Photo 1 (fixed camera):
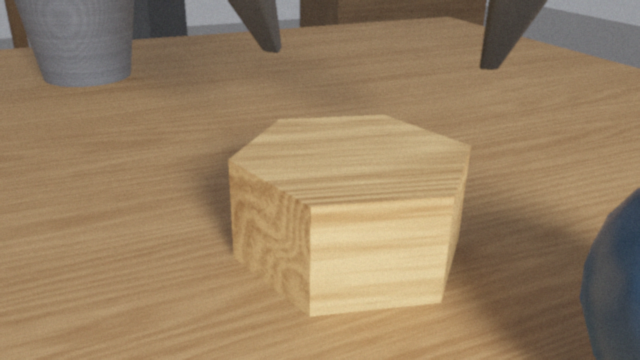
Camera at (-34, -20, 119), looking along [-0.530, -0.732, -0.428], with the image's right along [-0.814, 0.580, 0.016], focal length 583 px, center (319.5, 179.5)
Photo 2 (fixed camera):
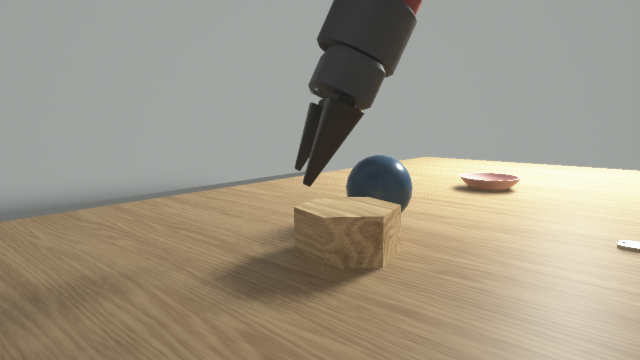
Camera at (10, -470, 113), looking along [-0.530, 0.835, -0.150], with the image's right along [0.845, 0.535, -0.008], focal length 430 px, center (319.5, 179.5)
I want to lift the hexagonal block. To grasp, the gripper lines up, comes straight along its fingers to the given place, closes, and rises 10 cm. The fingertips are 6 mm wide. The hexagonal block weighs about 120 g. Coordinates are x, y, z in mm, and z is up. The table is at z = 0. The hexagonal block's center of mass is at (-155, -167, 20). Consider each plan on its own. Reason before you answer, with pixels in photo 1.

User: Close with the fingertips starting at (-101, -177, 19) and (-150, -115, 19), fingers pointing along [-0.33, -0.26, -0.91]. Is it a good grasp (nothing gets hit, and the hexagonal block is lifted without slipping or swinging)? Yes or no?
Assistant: Open fingertips: (204, 234) and (445, 274)
Their height above the table: 19 mm
Way in: clear.
The fingers overlap it by 21 mm from their tips.
They meet a corner or a slope.
That's too steep for friction to hold.
Answer: No

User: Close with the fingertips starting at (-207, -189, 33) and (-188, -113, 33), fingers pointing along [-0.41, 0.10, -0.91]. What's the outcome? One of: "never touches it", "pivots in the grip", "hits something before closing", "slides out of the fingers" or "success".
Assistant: Open fingertips: (415, 123) and (540, 203)
Their height above the table: 33 mm
Way in: clear.
The fingers overlap it by 8 mm from their tips.
They meet a corner or a slope.
That's too steep for friction to hold.
Answer: slides out of the fingers
